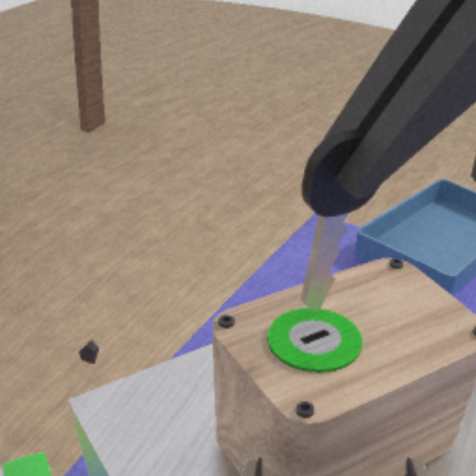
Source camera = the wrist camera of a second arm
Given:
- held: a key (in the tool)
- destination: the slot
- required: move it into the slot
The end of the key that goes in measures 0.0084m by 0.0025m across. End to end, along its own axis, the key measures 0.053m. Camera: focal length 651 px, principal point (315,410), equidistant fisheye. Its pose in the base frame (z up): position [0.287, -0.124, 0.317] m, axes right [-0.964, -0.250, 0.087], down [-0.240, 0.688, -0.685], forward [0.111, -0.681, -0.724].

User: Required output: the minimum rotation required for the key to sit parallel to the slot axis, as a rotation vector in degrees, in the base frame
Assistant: [3, 6, 0]
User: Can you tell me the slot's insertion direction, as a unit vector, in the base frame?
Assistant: [0.00, 0.00, -1.00]
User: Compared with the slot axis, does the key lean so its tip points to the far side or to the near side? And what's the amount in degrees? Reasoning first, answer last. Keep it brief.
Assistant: Tip at (313,306)
50 mm back along its center line: (352,143)
If it were straight, that would be at (333,135)
The difference has a component of 5.1 px to the near side
At about 1.65 px/mm, that's 5.1 / 1.65 = 3.1 mm
Its upper end leans asin(3.1 / 50) = 4° that way, so its tip points to the far side
Answer: far side, 4°
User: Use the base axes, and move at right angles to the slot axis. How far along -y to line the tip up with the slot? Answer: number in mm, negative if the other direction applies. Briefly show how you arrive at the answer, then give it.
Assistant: Move right ≈ 1.3 mm, along [-0.98, -0.18, 0.00]
Move to the far side ≈ -0.1 mm, along [0.18, -0.98, 0.00]
y: 1.3 × -0.18 + -0.1 × -0.98 = -0.1 mm
Answer: 0.1
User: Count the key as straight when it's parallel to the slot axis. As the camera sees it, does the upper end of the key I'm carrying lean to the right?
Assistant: Yes
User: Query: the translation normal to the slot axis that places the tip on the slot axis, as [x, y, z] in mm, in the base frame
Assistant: [-1.3, -0.1, 0.0]
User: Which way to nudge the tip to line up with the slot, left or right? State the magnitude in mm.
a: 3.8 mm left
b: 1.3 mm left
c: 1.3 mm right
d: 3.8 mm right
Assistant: c
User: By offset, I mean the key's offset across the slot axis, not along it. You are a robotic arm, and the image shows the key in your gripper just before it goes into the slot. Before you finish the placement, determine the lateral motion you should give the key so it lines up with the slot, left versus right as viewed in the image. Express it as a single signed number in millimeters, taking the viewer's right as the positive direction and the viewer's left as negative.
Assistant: +1.3 mm
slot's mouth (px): (315,336)
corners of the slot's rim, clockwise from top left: (299,338), (325,329), (331,334), (305,344)
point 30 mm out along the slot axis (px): (325,246)
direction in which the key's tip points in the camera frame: [-0.17, 0.63, 0.76]
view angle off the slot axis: 50°
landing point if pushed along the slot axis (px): (310,335)
